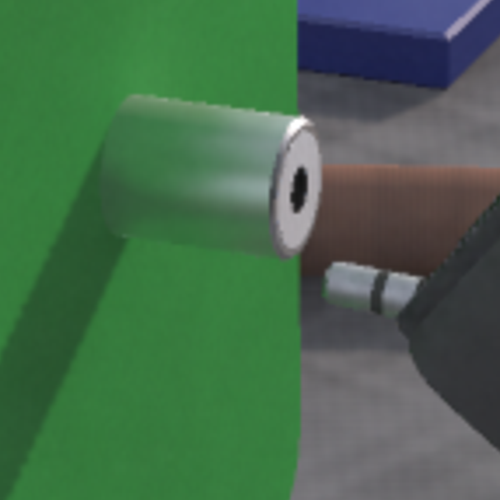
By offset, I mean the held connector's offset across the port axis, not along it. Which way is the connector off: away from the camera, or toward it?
toward
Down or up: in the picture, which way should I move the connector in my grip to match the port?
up
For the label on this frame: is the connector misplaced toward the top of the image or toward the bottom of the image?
Bottom
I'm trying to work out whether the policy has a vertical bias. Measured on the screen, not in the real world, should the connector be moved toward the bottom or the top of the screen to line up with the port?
Top
